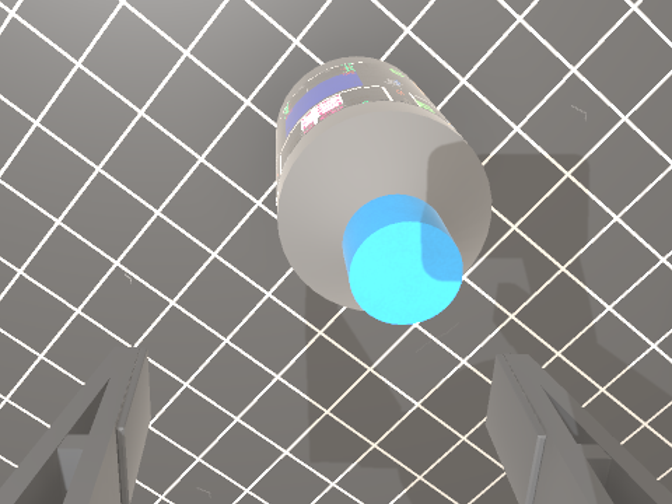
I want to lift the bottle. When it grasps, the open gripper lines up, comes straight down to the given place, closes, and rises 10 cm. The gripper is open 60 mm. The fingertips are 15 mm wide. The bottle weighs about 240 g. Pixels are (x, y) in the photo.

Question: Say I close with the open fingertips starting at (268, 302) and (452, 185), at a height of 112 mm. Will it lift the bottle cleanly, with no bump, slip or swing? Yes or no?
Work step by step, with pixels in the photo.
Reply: Way in: clear.
The fingers overlap it by 24 mm from their tips.
Width at the pads: 30 mm
Once gripped, the pads press on it about 25° from head-on.
Weight: about 240 g
Center of mass: (368, 176), 3 mm horizontally from the middle of where it's gripped
The pads can hold that.
Answer: Yes
